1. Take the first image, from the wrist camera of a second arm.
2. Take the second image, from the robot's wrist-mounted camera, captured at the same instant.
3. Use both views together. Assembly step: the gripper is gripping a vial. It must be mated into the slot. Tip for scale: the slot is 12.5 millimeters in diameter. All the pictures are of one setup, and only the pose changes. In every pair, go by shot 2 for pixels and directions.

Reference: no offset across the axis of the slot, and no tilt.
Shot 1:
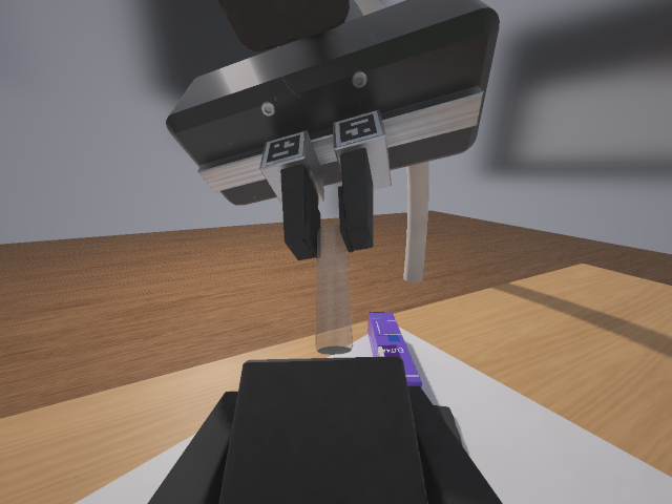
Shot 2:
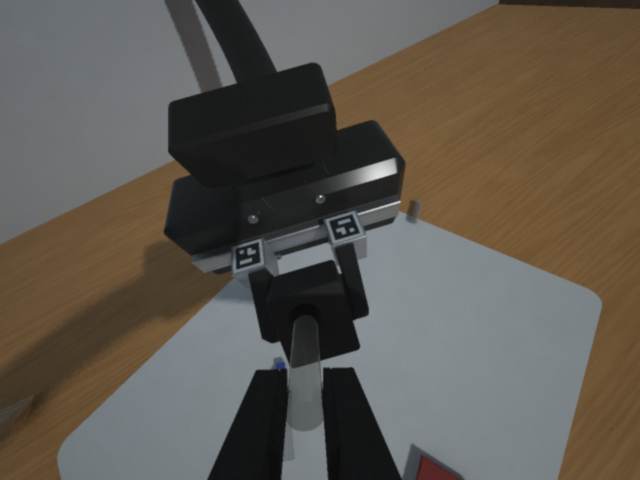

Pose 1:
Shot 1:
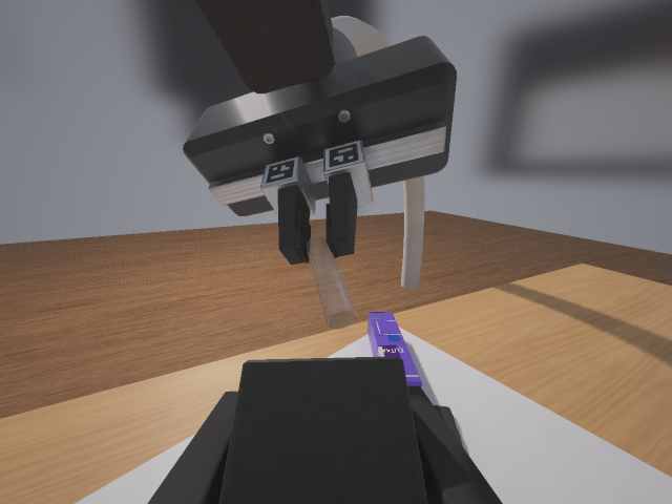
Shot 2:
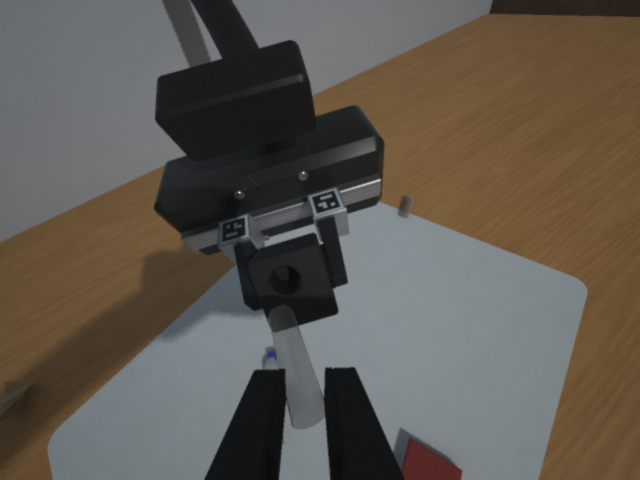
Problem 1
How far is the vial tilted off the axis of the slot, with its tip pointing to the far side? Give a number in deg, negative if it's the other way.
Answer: -9

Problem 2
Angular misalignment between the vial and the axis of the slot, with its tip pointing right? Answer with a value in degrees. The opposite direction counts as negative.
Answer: -19
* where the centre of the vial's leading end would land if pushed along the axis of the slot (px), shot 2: (283, 297)

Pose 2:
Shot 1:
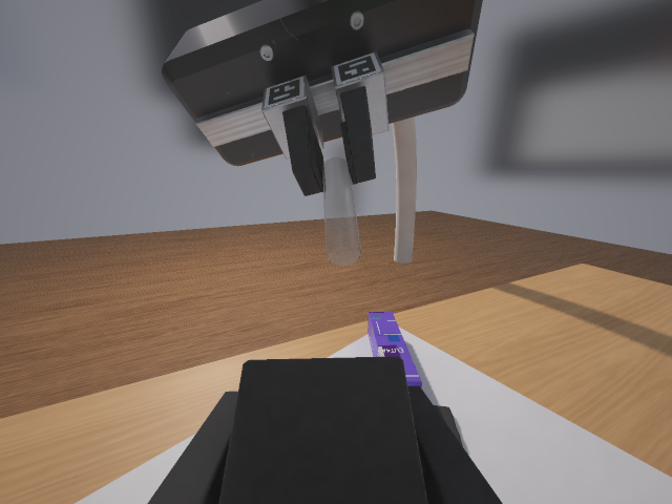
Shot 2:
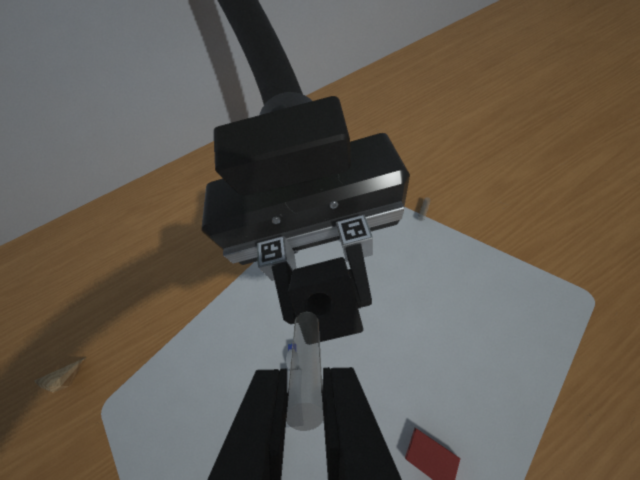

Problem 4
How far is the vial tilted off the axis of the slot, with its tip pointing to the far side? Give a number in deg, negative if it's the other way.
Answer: 0

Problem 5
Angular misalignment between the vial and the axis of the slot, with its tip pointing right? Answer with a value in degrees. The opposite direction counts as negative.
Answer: -2

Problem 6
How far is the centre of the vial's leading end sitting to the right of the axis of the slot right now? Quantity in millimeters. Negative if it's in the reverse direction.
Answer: -5.2
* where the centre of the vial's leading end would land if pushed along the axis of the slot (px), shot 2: (308, 289)

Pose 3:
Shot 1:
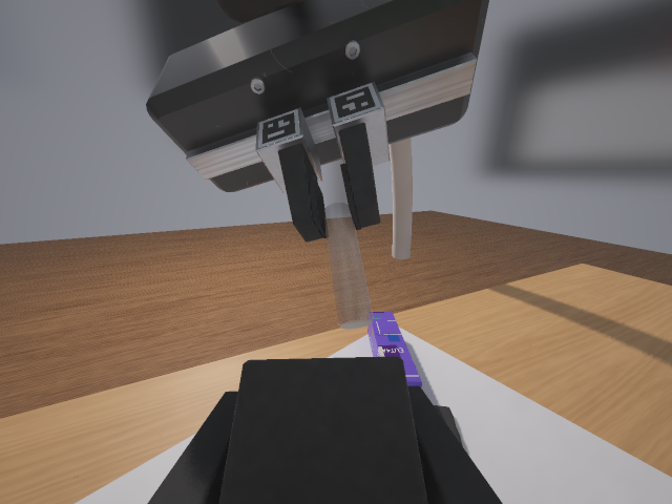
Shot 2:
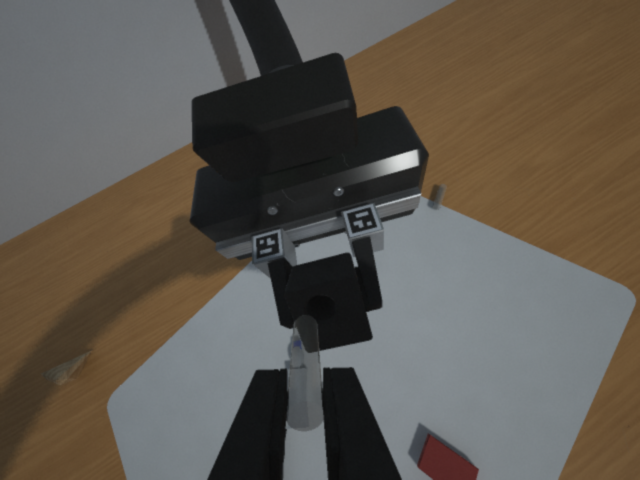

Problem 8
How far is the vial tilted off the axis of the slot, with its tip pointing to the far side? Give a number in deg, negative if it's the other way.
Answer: +5

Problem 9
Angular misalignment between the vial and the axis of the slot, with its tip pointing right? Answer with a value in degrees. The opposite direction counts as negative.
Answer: -4

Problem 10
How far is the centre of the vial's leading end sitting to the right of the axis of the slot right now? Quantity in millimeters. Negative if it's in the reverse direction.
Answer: -5.7
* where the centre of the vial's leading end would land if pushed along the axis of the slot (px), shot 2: (307, 309)

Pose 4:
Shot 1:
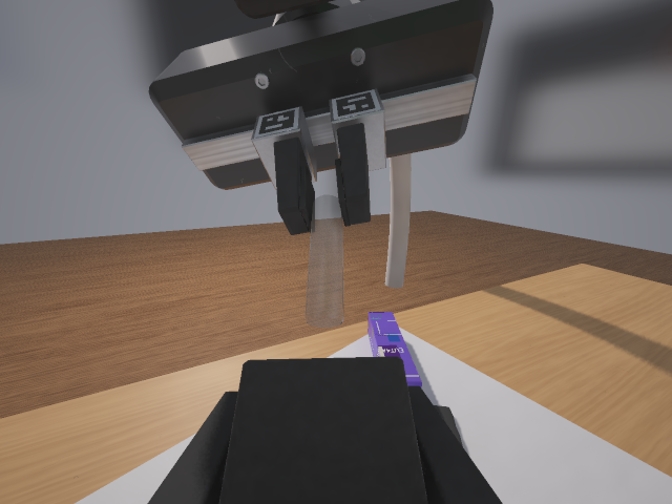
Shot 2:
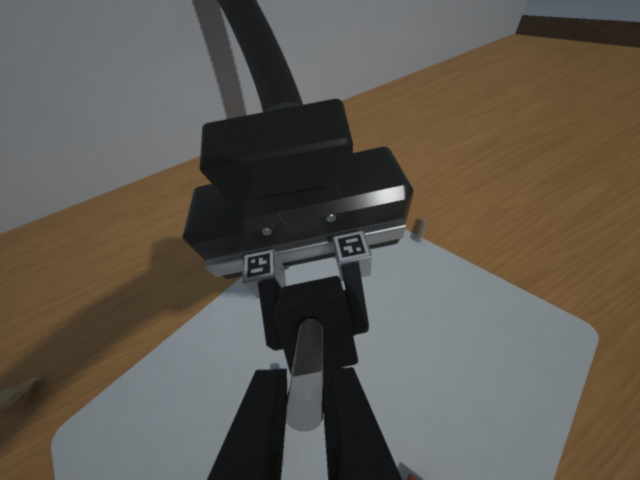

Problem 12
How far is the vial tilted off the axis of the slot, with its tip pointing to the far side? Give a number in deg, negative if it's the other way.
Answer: +2

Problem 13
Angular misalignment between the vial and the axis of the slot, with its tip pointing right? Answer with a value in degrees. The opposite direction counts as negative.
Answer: +2

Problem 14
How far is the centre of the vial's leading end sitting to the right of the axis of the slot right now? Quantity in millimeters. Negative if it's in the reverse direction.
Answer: +0.8
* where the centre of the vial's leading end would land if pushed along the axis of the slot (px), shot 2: (311, 316)

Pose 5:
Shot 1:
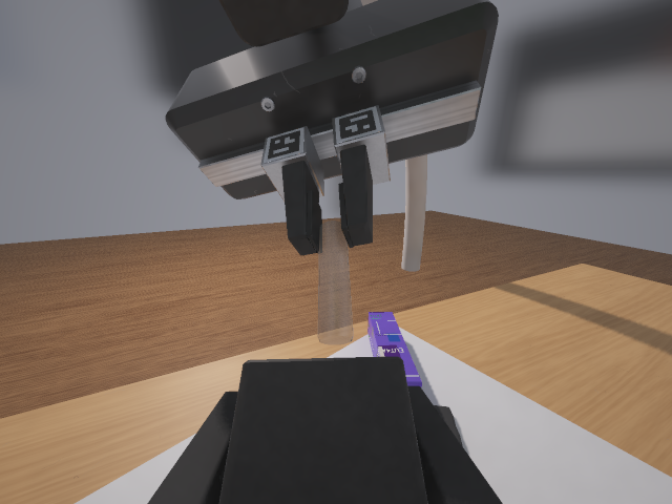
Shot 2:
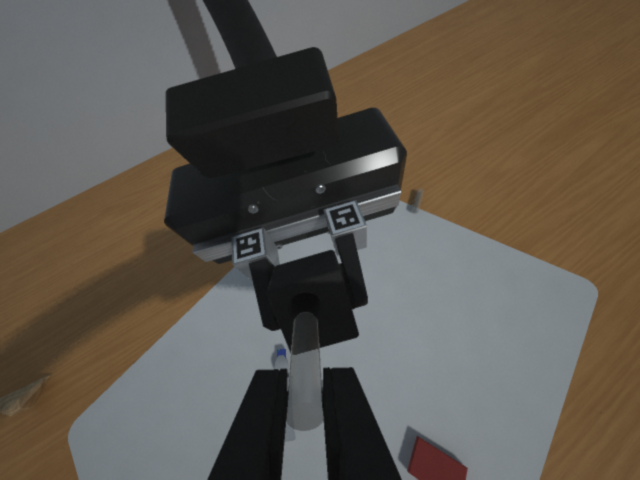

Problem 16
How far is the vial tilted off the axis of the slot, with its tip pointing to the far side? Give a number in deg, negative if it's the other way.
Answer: 0

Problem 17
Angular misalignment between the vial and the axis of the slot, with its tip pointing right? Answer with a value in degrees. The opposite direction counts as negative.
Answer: 0

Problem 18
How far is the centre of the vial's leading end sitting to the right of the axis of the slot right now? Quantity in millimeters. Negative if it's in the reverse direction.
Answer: 0.0
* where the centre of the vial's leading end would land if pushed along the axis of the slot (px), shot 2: (305, 311)
